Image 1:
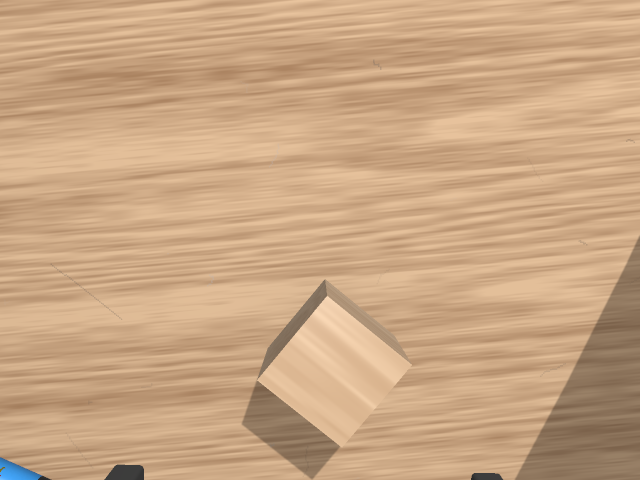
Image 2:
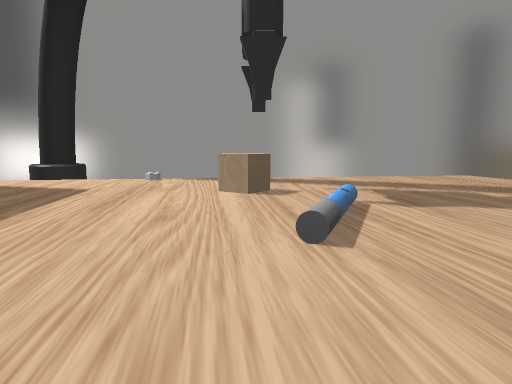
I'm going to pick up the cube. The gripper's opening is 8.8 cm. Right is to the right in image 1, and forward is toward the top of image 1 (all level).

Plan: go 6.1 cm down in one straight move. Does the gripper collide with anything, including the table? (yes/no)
no
